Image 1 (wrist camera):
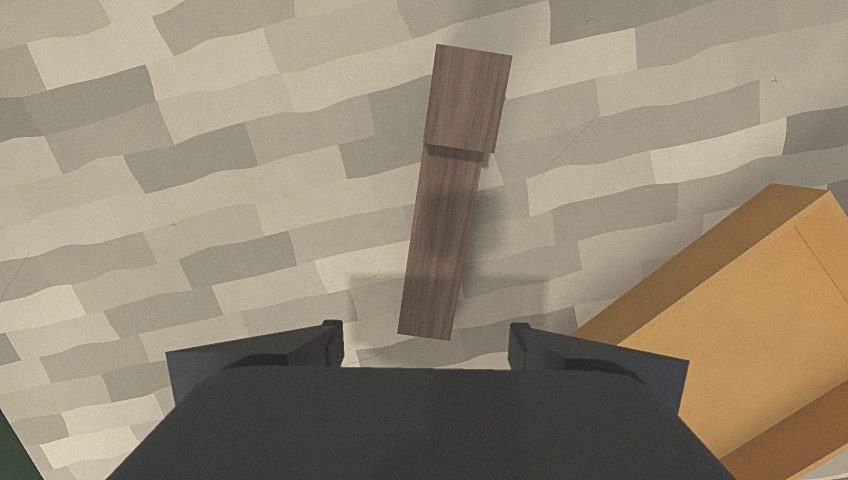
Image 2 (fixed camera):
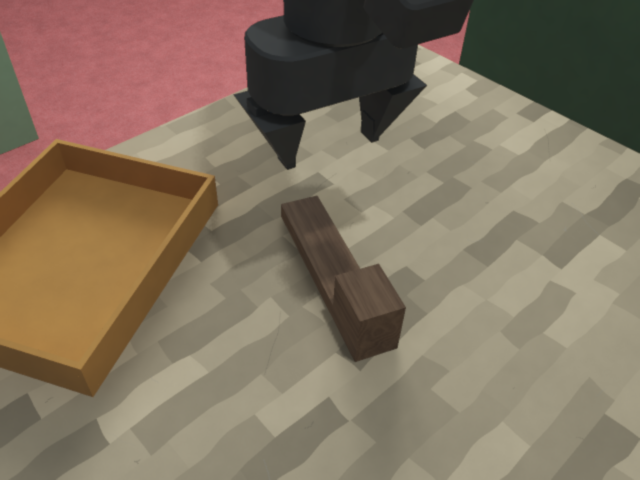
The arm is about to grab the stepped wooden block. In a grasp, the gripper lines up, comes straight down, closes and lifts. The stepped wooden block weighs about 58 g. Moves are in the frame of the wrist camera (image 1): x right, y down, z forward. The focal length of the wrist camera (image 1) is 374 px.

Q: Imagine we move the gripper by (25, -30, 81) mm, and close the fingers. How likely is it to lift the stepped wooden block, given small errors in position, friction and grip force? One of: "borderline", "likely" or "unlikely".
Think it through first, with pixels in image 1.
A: Open fingertips: (420, 246) and (521, 248)
Their height above the table: 6 mm
Way in: a finger hits the stepped wooden block at (419, 261).
Answer: unlikely

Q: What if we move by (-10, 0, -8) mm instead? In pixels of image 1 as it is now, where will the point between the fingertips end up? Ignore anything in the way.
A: (395, 346)

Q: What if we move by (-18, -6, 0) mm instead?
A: (373, 321)

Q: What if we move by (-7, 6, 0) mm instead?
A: (406, 357)

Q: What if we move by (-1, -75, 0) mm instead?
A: (421, 119)

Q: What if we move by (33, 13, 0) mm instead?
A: (524, 379)

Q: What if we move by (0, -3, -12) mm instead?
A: (426, 339)

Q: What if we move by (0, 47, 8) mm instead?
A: (425, 465)

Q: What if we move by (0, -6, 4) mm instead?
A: (425, 320)
